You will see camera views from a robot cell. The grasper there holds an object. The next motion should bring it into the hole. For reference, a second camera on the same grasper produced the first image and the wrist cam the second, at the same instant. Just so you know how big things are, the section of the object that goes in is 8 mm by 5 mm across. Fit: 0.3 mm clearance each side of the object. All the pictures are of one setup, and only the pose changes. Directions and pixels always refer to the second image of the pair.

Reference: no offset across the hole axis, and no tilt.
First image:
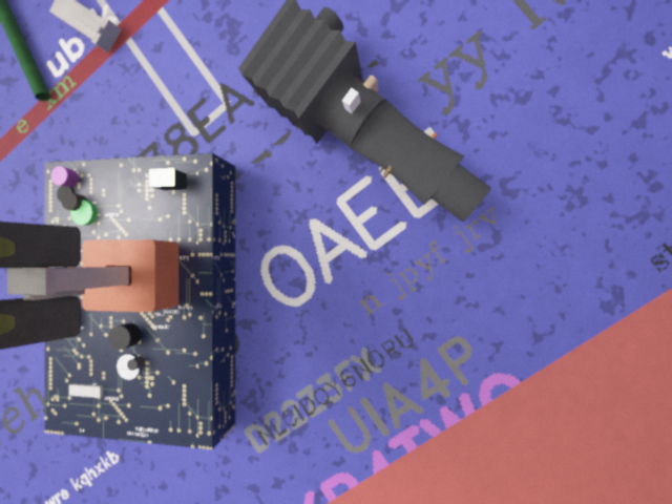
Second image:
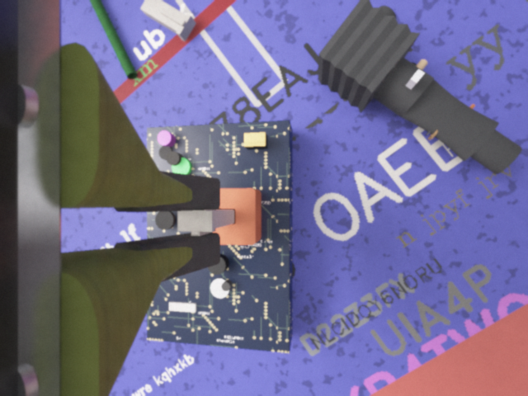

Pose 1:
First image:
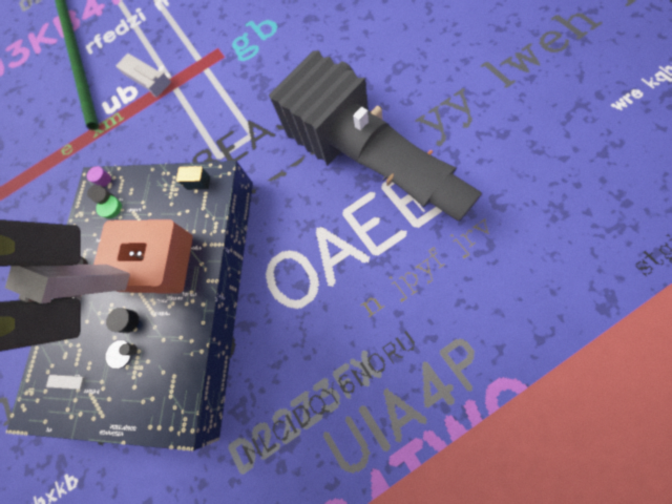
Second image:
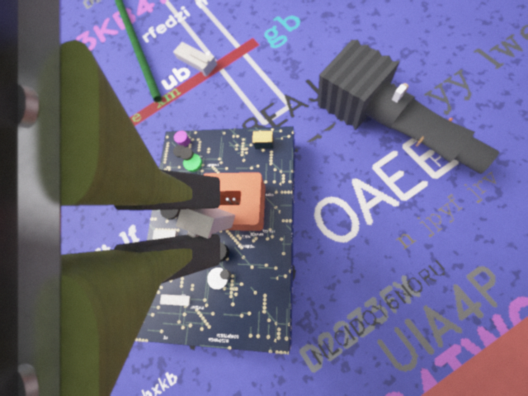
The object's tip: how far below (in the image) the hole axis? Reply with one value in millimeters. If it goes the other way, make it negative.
7.9
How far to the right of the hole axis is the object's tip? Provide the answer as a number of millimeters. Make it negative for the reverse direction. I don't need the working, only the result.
-1.2
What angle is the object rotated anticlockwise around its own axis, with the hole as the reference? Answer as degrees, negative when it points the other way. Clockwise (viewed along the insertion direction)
-18.6
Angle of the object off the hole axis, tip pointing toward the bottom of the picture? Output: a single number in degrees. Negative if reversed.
-17.1
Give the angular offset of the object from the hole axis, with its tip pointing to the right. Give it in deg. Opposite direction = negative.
1.9
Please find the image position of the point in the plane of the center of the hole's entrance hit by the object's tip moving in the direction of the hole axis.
(225, 219)

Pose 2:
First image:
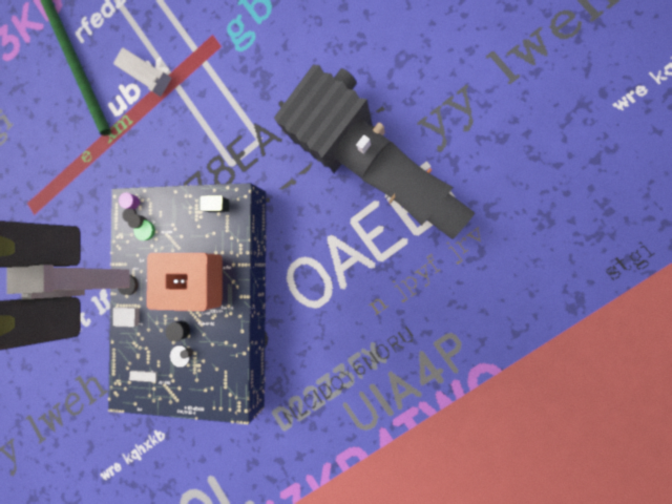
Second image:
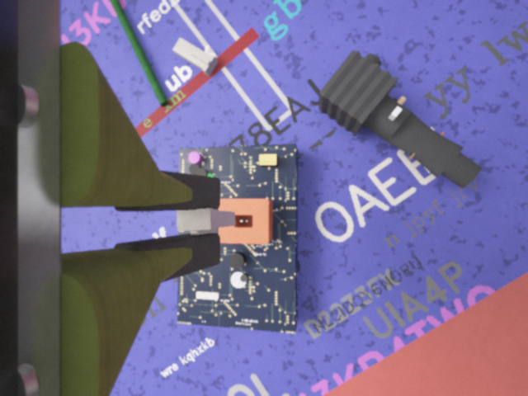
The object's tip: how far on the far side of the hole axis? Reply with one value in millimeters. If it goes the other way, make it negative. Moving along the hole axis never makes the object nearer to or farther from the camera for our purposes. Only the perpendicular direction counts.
-0.3
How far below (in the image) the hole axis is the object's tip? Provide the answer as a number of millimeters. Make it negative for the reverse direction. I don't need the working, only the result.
-1.7
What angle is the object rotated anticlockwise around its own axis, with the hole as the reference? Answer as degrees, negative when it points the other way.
3.6
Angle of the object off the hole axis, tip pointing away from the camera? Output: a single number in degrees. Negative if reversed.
-0.8
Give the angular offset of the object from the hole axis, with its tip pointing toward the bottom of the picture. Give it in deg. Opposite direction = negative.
2.0
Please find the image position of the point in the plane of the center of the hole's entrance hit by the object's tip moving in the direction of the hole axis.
(243, 217)
